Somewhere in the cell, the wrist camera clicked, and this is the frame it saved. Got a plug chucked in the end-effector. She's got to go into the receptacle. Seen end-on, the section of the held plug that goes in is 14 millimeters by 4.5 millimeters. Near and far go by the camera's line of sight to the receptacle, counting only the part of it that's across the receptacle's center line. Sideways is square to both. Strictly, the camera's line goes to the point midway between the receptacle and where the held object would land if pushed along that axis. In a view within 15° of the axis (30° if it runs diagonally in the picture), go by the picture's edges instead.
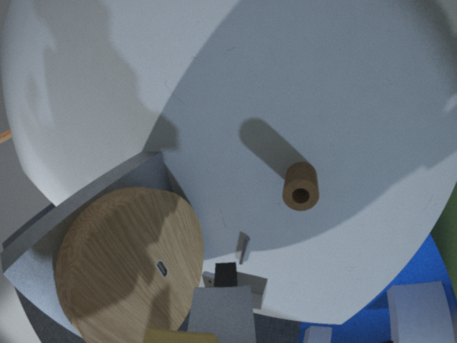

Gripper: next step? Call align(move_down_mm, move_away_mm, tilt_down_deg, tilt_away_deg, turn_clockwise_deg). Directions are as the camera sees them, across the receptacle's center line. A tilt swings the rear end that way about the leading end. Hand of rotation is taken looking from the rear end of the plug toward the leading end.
align(2.6, 5.7, -1, -1, -6)
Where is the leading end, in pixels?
[205, 279]
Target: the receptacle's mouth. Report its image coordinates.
[162, 268]
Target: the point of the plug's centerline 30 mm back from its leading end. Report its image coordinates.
[260, 294]
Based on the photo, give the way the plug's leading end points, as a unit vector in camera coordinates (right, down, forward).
[-0.93, -0.08, 0.36]
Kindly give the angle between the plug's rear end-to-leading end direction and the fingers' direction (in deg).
68.4 degrees
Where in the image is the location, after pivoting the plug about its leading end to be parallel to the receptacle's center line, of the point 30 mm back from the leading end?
[260, 293]
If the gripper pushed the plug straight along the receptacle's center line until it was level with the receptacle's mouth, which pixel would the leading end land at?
[159, 262]
